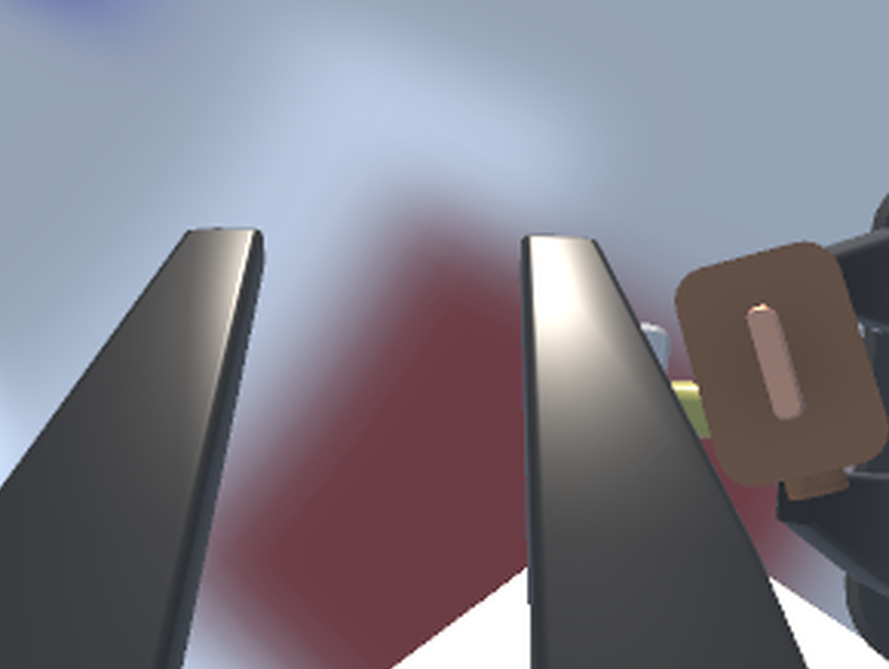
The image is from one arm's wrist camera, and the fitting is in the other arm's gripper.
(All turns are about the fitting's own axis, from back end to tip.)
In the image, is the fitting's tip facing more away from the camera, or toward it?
toward
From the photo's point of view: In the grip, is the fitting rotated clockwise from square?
no
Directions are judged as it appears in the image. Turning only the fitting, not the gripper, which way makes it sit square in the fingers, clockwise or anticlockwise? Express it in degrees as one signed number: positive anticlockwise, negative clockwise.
-21
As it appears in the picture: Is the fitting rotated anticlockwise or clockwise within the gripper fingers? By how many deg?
anticlockwise, 21°
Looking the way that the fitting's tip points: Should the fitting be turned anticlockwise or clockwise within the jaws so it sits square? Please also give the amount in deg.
anticlockwise, 21°
